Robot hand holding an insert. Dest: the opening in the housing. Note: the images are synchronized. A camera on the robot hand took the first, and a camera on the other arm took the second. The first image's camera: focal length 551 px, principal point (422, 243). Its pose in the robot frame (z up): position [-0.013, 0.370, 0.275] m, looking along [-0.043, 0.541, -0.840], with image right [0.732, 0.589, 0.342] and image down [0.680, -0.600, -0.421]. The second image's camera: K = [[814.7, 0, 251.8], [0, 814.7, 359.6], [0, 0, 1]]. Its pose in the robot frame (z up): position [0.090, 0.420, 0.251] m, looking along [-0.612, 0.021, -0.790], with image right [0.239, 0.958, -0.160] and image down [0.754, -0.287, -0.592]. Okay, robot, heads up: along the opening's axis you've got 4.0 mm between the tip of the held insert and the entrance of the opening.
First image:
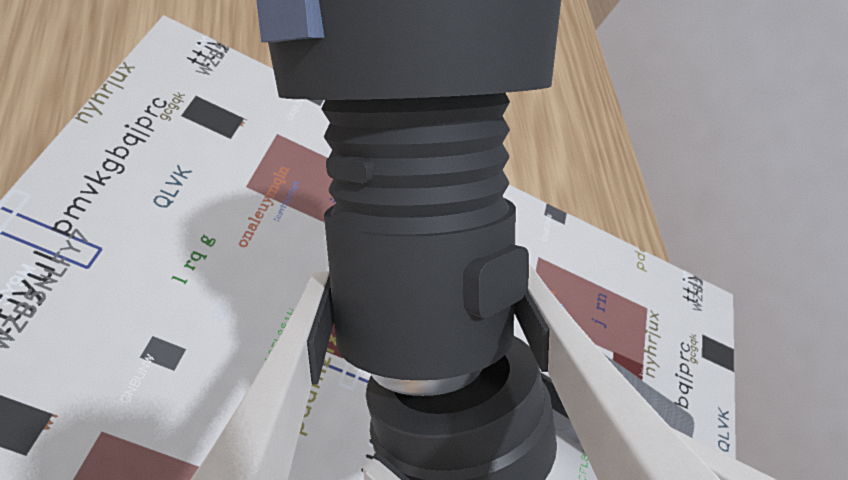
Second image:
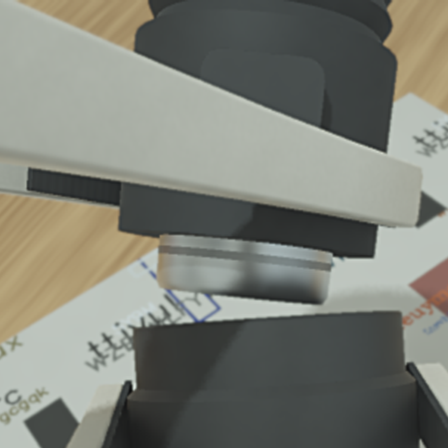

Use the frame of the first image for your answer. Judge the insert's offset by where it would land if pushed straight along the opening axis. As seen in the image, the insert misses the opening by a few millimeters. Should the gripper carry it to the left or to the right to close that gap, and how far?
To the right, 5.2 mm

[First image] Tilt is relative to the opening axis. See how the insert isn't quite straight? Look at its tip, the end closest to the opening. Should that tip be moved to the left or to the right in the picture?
Right

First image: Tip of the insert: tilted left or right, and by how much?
Left by 10°

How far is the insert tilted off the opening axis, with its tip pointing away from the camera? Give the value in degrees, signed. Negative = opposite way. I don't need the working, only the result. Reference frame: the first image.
-3

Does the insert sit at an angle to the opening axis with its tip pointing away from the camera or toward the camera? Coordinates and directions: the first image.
Toward
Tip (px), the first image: (426, 363)
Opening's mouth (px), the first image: (450, 373)
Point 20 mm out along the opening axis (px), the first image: (434, 300)
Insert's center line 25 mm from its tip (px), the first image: (422, 264)
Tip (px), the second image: (241, 296)
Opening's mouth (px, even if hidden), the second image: (266, 319)
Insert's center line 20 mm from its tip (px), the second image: (254, 171)
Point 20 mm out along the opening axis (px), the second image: (258, 191)
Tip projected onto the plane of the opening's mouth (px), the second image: (242, 321)
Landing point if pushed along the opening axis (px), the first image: (429, 377)
